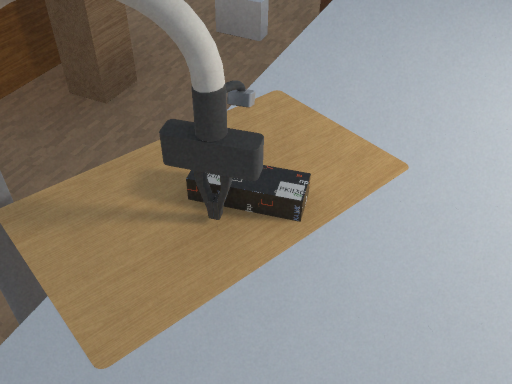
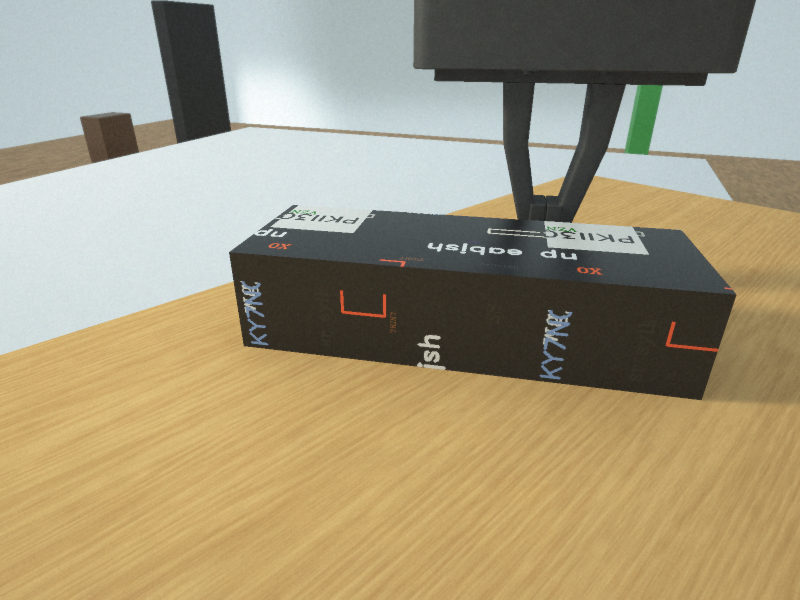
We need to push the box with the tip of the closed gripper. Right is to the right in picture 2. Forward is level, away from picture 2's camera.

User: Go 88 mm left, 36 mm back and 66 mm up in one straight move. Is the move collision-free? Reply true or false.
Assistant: false
